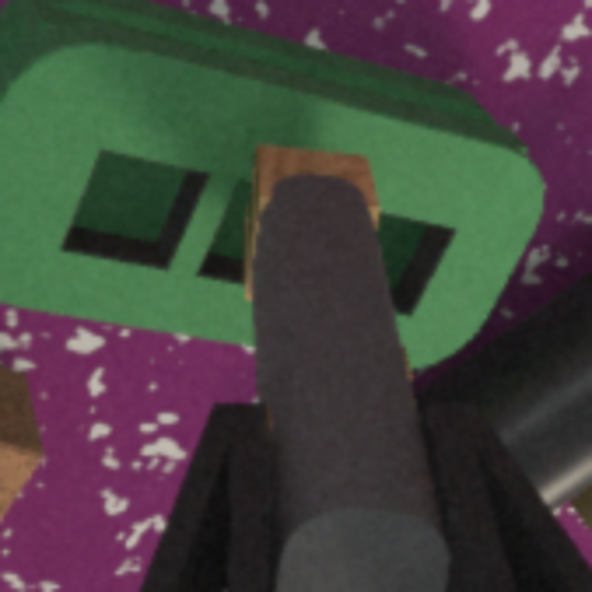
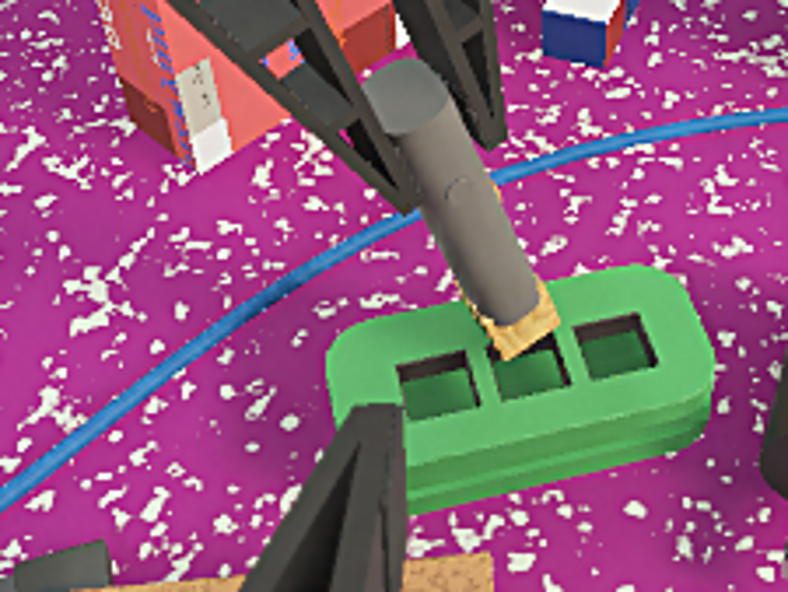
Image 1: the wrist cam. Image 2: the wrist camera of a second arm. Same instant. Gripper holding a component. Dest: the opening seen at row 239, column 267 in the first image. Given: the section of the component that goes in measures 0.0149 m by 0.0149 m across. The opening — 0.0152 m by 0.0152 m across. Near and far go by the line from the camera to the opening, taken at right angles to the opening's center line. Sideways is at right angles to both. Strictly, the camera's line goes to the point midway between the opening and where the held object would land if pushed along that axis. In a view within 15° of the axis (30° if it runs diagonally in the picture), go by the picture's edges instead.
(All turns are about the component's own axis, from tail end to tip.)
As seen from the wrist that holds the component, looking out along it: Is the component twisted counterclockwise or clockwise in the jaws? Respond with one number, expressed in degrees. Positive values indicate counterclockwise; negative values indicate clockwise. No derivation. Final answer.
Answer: -6
